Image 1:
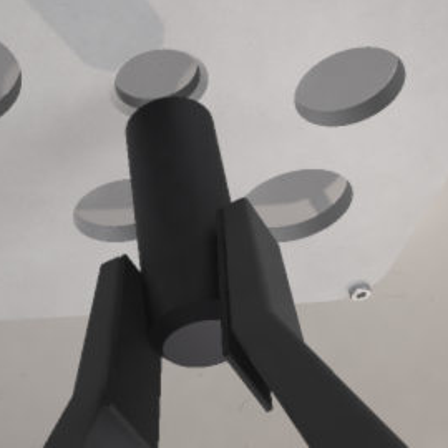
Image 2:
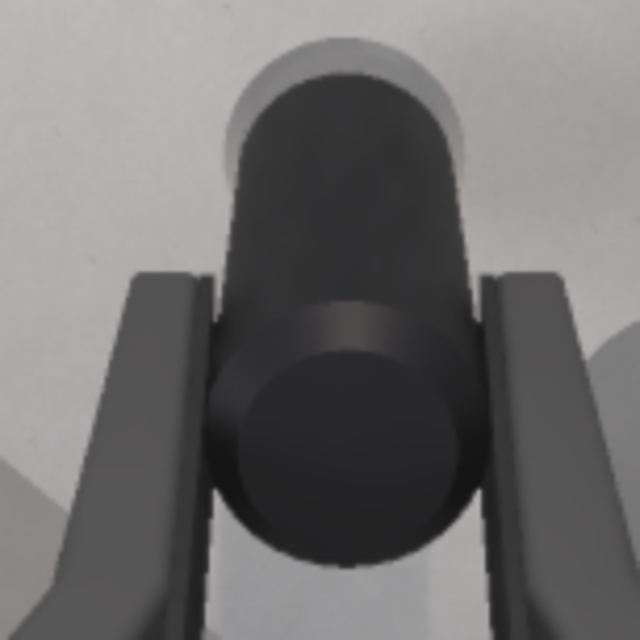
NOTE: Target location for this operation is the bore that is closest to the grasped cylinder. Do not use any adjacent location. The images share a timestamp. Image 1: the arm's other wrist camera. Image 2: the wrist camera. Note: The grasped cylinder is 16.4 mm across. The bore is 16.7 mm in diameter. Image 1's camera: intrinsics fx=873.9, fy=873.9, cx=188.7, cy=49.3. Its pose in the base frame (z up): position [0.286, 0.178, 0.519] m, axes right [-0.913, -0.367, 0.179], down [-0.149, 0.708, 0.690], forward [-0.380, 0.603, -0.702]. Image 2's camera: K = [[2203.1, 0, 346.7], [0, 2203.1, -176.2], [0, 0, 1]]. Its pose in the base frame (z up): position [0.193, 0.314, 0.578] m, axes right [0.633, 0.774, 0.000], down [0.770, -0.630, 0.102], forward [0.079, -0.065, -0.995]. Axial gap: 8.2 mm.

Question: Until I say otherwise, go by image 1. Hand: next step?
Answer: Tilt the grasped cylinder's tail end 2° right and 5° away from the camera, pivoting on its tip. Move the grasped cylinder 1.2 mm toward the camera. Then slide it straight in.
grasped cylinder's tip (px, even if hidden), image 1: [168, 121]
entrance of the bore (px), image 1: [158, 85]
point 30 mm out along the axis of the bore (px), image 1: [186, 214]
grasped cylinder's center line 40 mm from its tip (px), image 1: [199, 307]
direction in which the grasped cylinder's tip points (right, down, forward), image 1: [-0.13, -0.64, 0.76]
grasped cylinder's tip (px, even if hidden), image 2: [345, 167]
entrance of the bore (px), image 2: [344, 156]
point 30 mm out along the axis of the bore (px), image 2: [343, 269]
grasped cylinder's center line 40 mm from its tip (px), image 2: [347, 402]
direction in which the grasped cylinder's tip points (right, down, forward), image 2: [0.00, -0.19, 0.98]
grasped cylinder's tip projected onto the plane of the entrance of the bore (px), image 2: [345, 141]
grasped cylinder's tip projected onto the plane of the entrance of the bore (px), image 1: [161, 89]
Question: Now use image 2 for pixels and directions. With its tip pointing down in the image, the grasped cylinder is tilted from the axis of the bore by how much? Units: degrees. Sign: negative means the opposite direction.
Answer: -5
